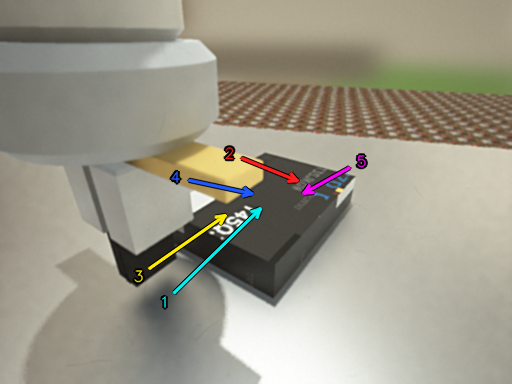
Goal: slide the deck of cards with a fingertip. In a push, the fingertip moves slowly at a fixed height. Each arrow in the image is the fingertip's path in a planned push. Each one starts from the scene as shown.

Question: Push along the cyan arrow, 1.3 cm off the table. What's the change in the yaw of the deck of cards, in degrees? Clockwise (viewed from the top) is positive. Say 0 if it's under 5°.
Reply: 0

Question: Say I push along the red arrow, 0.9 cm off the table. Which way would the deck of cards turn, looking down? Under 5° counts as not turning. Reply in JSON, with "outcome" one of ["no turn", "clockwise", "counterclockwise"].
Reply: {"outcome": "clockwise"}
